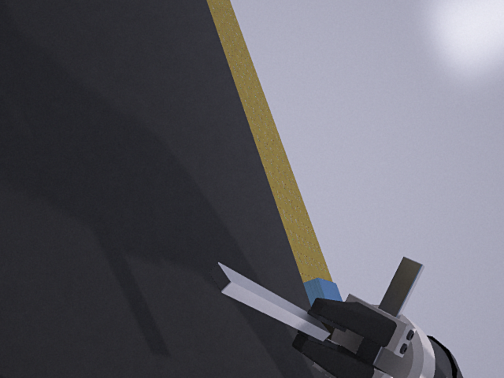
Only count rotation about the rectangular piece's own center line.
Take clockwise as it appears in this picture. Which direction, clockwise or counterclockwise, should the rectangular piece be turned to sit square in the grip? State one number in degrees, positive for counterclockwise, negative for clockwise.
19
